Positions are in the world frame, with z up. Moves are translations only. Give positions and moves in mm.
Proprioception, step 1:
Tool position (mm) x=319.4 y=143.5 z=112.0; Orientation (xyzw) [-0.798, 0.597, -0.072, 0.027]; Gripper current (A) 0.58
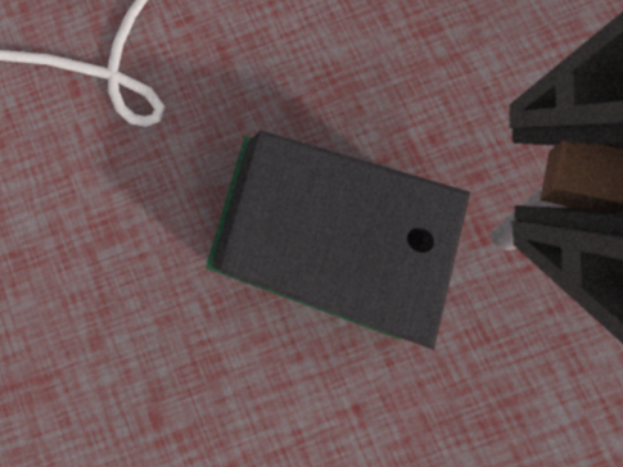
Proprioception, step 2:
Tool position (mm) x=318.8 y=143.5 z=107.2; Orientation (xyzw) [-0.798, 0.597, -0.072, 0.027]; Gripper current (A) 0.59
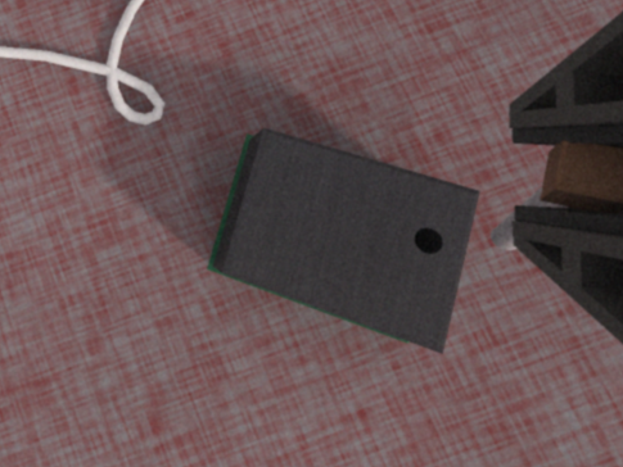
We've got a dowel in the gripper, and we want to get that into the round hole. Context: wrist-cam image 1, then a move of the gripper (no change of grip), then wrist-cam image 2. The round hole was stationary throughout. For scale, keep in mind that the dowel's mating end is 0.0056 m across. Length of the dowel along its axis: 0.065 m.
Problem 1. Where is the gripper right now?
x=318.8 y=143.5 z=107.2
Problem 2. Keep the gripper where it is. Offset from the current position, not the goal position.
x=0.0 y=0.0 z=0.0
